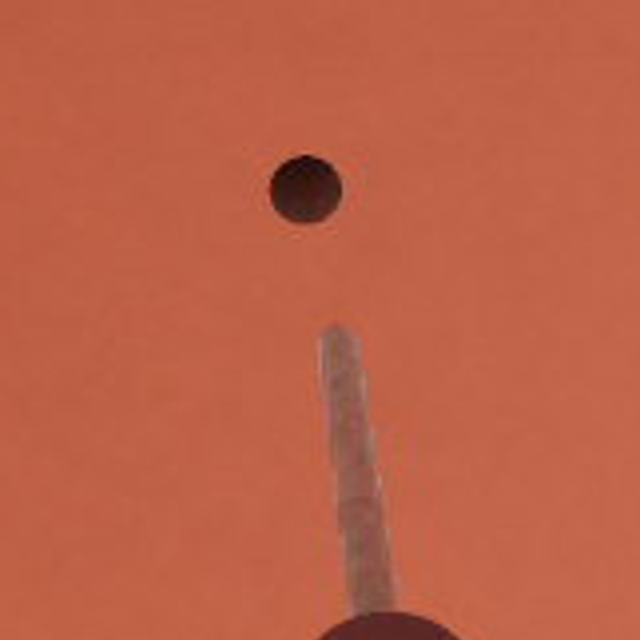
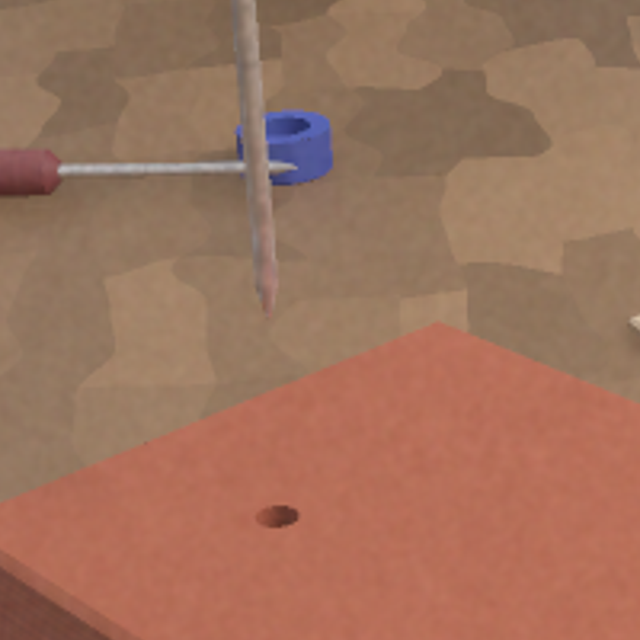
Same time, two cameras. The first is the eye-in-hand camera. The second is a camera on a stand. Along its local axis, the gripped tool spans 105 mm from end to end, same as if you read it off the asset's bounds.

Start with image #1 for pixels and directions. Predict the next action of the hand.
It's lined up and straight, so guide it straight in.

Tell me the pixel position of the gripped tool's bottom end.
(333, 324)

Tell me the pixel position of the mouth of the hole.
(305, 190)

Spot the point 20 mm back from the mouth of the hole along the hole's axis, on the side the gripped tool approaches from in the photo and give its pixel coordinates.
(321, 307)

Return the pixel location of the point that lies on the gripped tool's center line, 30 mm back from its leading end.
(368, 570)

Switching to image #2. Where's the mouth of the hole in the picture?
(277, 516)

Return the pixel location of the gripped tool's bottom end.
(269, 318)

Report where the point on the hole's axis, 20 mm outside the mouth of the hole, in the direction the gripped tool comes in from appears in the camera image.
(261, 330)

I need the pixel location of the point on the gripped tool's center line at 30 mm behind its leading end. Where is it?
(243, 7)

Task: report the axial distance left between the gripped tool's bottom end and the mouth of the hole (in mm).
21.3 mm

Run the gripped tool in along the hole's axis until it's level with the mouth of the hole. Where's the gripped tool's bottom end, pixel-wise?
(285, 516)

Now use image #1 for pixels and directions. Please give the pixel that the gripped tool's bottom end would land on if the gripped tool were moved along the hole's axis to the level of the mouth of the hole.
(315, 198)
